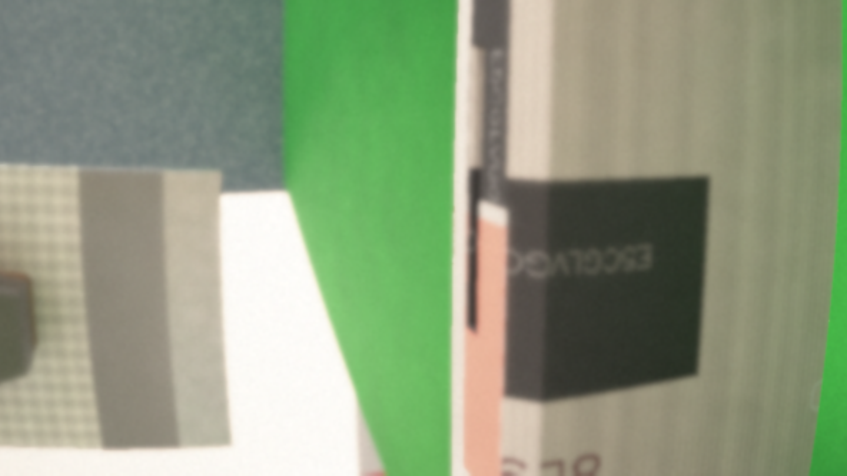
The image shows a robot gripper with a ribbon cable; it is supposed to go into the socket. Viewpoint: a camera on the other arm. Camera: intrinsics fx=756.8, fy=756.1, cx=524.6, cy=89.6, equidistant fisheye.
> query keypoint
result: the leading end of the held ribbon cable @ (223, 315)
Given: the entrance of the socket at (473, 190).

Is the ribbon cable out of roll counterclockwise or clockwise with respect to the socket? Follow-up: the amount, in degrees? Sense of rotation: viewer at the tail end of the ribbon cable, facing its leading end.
Clockwise, 4°
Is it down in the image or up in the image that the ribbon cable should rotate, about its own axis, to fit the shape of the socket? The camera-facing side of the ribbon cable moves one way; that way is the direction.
Up
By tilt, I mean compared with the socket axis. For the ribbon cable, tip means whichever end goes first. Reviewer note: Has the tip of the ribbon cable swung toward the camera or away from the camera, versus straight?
The tip has swung 2° away from the camera.
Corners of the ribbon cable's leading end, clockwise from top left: (220, 169), (221, 172), (233, 447), (232, 440)
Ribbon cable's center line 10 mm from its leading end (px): (86, 316)
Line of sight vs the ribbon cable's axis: 88°
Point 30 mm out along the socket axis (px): (72, 188)
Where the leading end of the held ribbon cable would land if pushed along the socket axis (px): (476, 304)
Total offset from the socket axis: 9 mm
